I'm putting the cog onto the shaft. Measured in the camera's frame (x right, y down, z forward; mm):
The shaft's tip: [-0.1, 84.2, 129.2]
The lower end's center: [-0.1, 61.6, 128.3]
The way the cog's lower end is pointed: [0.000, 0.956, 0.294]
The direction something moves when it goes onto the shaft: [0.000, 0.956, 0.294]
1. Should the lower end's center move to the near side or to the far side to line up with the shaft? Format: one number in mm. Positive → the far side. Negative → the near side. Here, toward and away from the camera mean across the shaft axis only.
-6
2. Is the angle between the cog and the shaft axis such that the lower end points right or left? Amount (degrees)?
0.0°
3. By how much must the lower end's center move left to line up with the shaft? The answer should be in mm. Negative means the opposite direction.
0
